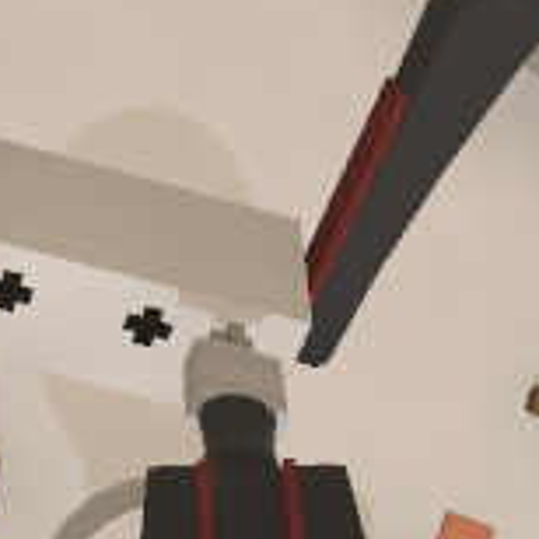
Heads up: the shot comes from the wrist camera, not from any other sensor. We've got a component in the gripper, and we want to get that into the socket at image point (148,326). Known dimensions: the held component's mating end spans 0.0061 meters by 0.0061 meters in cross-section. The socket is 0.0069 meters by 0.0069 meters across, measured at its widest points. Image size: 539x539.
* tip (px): [229, 338]
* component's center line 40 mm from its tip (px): [245, 514]
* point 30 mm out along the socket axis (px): [145, 462]
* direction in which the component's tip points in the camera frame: [0.02, -0.61, 0.80]
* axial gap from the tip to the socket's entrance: 5.2 mm
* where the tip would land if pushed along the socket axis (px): [228, 317]
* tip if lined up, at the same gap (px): [147, 348]
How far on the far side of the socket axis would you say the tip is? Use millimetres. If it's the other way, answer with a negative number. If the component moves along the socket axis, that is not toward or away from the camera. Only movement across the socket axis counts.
-1.5
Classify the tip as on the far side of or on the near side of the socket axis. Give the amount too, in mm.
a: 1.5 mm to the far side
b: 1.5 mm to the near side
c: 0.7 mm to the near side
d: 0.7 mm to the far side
b
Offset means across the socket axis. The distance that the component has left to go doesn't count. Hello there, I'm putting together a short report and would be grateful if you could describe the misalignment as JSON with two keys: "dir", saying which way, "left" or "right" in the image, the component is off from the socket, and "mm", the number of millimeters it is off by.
{"dir": "right", "mm": 11.6}
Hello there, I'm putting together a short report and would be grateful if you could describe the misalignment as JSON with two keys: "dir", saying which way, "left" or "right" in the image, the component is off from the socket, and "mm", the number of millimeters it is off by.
{"dir": "right", "mm": 11.6}
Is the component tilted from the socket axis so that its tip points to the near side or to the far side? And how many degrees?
far side, 4°
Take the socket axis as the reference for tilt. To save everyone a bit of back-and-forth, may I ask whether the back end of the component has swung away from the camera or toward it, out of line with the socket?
Toward
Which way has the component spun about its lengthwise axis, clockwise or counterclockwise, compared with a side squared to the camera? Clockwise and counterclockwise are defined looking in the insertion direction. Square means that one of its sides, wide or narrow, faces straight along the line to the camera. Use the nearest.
clockwise
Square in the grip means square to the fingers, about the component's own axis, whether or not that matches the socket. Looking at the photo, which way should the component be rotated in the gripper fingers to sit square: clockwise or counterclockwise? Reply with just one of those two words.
counterclockwise
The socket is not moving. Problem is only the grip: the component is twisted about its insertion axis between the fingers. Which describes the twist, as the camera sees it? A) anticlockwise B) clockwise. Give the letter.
B
